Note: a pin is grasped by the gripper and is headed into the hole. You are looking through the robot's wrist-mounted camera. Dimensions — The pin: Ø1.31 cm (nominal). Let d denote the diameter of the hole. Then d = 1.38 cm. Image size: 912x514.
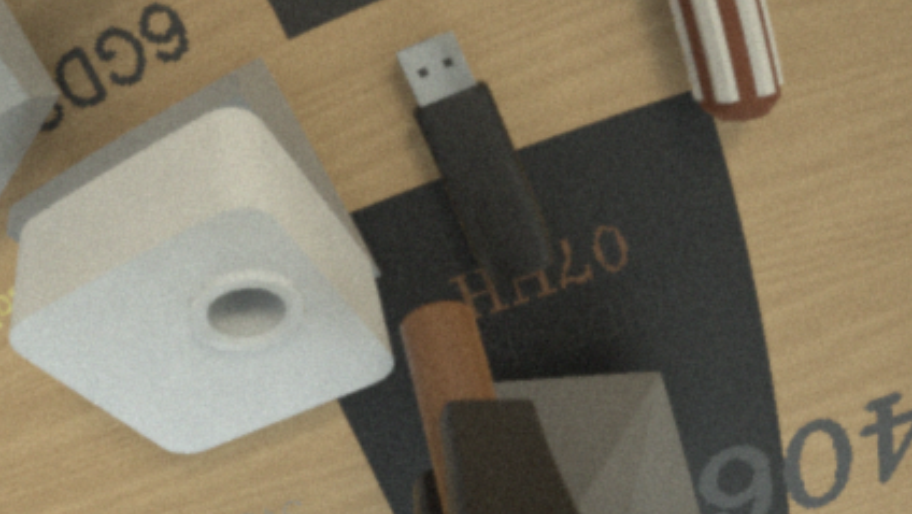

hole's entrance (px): (246, 317)
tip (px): (435, 316)
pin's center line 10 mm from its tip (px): (449, 368)
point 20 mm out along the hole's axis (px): (257, 415)
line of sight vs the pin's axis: 67.0°
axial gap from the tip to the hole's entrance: 3.0 mm
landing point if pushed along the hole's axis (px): (431, 303)
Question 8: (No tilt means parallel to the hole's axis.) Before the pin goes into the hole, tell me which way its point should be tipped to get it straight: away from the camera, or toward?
Away
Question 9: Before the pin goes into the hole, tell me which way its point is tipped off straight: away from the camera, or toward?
Toward
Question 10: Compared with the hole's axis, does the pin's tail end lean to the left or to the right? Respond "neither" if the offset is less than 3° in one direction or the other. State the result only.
neither
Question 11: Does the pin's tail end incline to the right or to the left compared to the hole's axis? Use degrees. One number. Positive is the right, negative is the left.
1.4
